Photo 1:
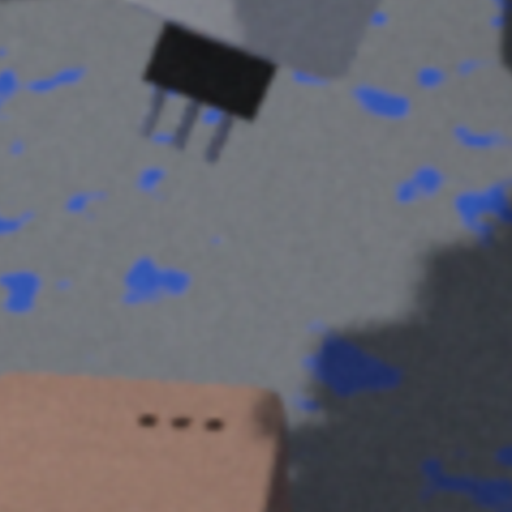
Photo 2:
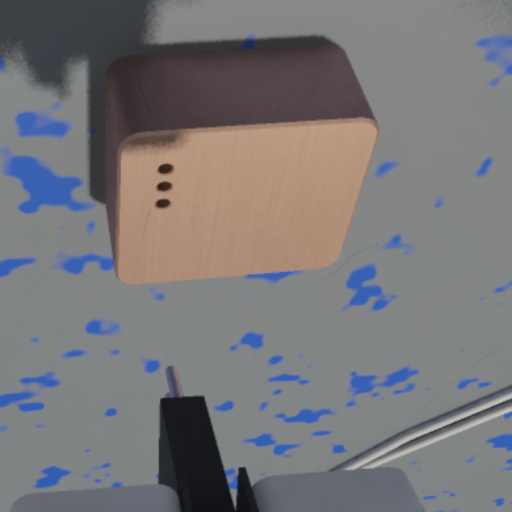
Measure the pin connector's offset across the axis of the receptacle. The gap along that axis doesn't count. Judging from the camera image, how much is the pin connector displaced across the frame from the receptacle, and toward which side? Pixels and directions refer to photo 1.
2.2 mm toward the right
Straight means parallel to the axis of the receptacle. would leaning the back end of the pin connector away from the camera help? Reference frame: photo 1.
yes
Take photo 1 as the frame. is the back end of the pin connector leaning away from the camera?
no
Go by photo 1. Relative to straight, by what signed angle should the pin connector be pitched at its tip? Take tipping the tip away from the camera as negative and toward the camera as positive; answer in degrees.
+4°
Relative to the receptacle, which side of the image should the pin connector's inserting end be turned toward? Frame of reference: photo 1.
Right
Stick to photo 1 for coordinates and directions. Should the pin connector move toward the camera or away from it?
toward
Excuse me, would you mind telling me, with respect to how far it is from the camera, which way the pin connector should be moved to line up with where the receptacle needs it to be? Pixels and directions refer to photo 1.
Nearer the camera
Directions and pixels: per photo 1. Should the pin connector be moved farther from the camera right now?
No
